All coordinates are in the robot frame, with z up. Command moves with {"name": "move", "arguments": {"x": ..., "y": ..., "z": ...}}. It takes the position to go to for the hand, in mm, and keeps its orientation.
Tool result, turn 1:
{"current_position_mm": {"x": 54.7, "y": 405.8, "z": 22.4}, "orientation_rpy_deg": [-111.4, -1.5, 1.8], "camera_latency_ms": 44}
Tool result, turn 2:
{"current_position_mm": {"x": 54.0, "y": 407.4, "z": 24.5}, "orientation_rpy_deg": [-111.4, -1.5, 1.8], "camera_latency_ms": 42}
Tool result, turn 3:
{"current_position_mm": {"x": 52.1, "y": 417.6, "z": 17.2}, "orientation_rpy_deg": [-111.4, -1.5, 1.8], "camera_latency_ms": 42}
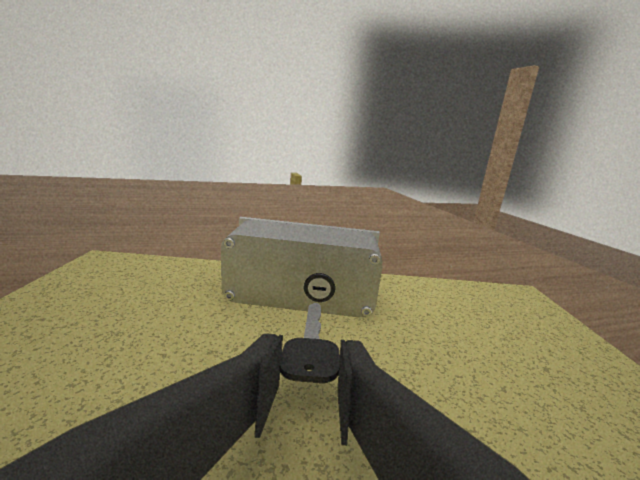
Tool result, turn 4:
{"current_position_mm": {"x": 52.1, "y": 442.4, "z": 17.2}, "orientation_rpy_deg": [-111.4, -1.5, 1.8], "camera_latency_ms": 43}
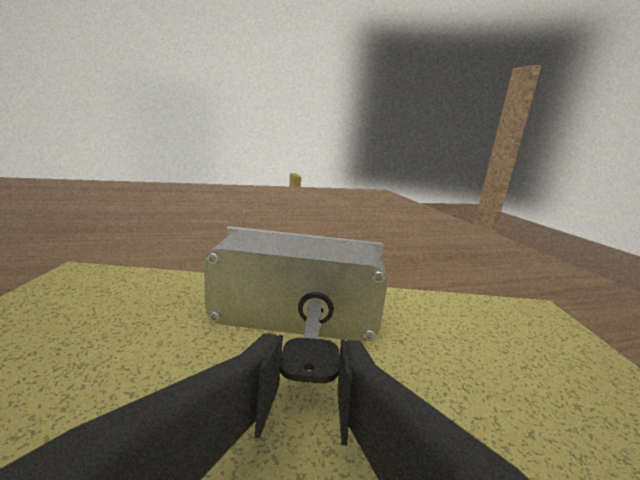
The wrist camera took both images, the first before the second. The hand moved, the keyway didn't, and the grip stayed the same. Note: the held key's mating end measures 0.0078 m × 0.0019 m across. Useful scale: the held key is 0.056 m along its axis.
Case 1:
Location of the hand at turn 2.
{"x": 54.0, "y": 407.4, "z": 24.5}
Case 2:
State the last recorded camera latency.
43 ms
